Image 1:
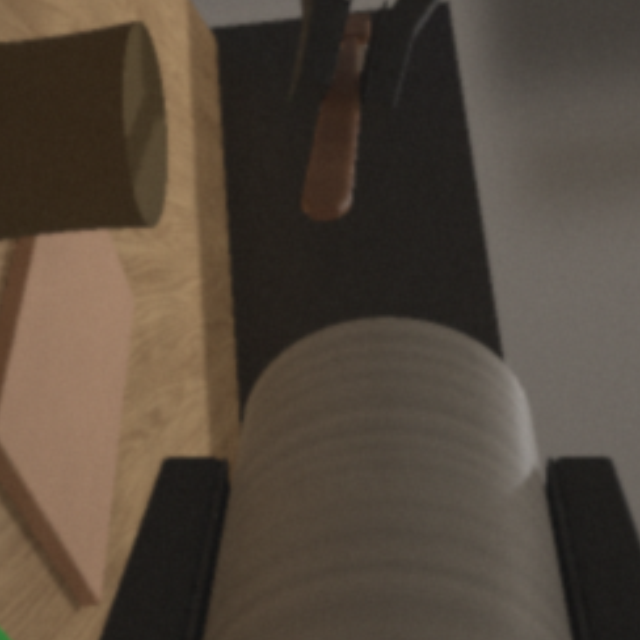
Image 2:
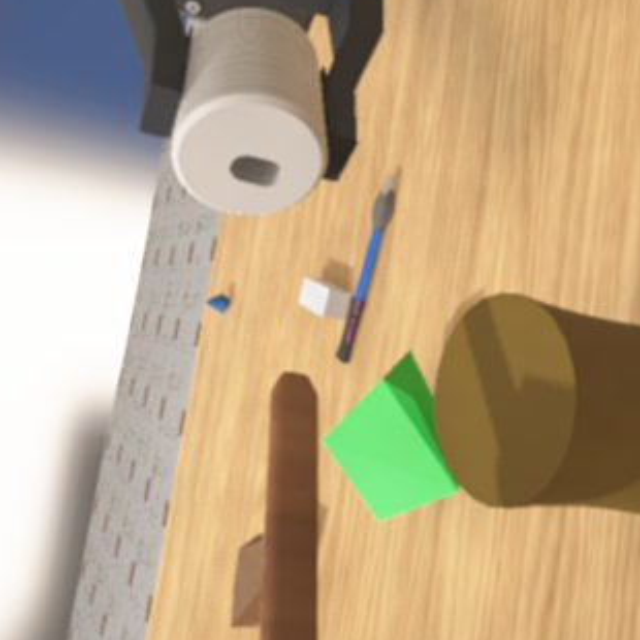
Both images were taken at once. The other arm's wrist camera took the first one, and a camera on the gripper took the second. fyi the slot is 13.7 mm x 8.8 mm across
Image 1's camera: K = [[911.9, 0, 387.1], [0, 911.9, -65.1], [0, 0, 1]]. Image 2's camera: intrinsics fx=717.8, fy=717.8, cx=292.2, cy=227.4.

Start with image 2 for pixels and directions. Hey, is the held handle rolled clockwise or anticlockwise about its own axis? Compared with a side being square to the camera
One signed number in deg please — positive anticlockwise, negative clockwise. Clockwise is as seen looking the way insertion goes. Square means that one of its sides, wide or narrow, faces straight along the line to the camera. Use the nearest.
-20

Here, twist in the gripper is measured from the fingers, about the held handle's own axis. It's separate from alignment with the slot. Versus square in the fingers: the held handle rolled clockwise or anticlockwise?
Clockwise

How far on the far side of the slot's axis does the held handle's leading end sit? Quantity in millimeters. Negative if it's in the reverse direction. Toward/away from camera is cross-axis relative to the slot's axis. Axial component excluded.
7.1

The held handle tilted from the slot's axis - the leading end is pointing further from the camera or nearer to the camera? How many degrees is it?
7° nearer

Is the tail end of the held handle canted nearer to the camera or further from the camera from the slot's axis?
Further

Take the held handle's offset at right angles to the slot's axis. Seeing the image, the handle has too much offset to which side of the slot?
The right

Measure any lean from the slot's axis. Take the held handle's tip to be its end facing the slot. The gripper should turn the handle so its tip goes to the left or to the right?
So the tip goes to the left.

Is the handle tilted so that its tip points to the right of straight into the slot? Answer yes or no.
yes
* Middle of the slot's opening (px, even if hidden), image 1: (370, 436)
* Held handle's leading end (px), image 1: (324, 212)
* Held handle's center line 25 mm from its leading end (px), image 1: (332, 157)
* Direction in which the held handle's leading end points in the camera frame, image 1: [-0.01, 0.20, -0.98]
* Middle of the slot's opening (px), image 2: (256, 171)
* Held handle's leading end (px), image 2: (295, 375)
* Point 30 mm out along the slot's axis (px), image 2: (254, 257)
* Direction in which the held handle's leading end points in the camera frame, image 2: [0.02, -0.78, 0.63]
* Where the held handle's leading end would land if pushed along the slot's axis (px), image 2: (288, 191)
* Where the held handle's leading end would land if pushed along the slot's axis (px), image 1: (297, 458)
